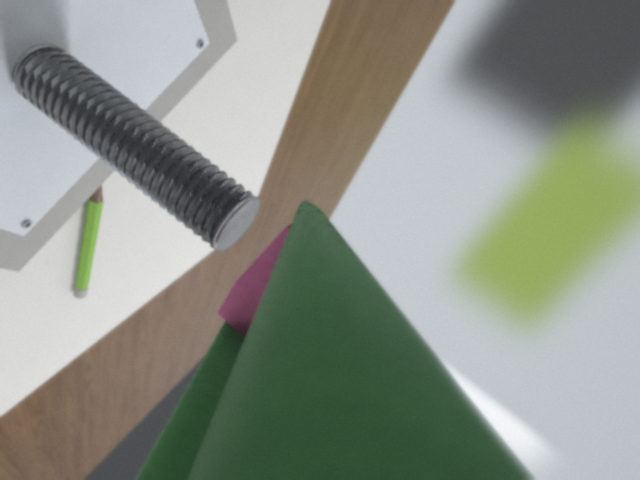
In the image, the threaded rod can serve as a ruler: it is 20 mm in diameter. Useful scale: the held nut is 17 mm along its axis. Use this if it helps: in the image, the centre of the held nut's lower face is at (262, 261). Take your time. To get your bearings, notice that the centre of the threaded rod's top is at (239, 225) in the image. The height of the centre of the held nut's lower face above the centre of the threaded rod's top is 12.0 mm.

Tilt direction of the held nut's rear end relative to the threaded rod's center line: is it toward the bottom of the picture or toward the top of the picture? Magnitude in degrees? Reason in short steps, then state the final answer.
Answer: Leading end at (262, 261)
10 mm back along its center line: (289, 285)
If it were straight, that would be at (290, 283)
The difference has a component of 2.0 px toward the bottom of the picture
At about 3.62 px/mm, that's 2.0 / 3.62 = 0.6 mm
Its rear end leans asin(0.6 / 10) = 3° that way, so its leading end points toward the top of the picture
Final answer: Down, 3°
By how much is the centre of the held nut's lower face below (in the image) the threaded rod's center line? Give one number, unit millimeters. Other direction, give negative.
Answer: 4.0
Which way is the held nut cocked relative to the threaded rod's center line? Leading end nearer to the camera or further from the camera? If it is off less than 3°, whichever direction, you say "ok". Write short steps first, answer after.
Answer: If it were straight, the held nut would be seen about 79° from end-on
It's seen about 84° from end-on
Its rear end leans 84 - 79 = 5° further from the camera, so its leading end points nearer to the camera
Final answer: Nearer
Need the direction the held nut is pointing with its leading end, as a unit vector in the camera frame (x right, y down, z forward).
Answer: [-0.75, -0.65, 0.04]
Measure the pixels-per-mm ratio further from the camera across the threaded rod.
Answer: 1.0
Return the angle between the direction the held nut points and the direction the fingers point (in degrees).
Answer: 74°
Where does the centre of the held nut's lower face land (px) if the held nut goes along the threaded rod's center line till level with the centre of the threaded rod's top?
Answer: (230, 236)
